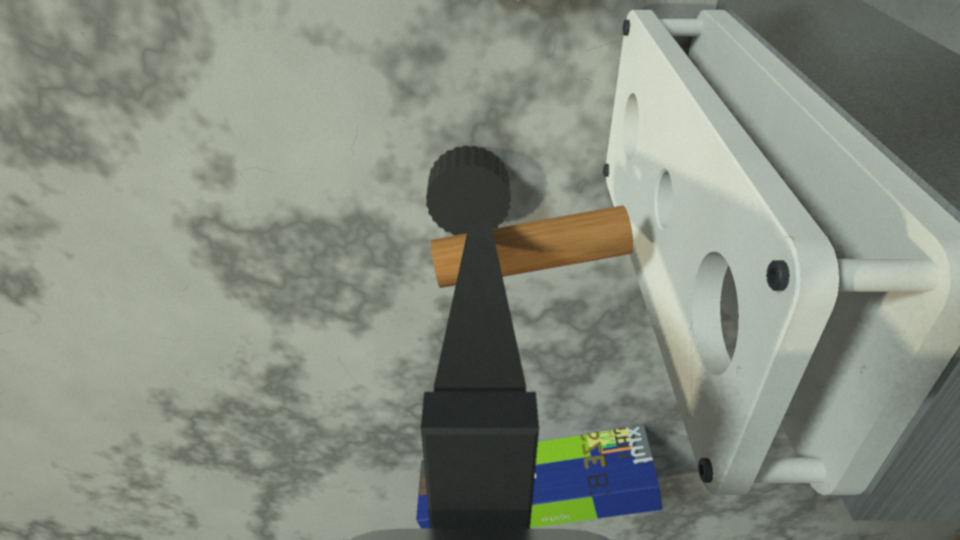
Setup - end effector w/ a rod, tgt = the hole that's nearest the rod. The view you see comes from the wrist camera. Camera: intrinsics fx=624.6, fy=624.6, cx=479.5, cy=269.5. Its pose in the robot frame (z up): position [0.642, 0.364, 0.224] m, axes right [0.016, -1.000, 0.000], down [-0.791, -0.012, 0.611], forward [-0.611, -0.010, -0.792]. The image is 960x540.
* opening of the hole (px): (663, 199)
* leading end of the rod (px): (626, 229)
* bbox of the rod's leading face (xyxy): [620, 205, 633, 254]
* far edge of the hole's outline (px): (655, 200)

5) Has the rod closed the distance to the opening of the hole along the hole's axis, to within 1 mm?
no
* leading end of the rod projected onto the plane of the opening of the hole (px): (658, 229)

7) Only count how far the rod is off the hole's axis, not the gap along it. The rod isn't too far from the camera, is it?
Yes, it is.

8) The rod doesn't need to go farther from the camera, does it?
No, it doesn't.

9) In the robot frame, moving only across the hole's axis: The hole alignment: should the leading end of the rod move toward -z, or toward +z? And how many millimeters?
-z, 1.4 mm

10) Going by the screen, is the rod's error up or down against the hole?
The error is down on the screen.

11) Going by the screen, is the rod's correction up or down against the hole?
The correction is up on the screen.

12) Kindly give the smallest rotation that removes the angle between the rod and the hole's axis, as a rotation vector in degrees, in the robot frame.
[-5, 0, -9]

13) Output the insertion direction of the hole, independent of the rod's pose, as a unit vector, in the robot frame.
[0.02, -1.00, 0.00]
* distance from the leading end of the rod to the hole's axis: 8.3 mm
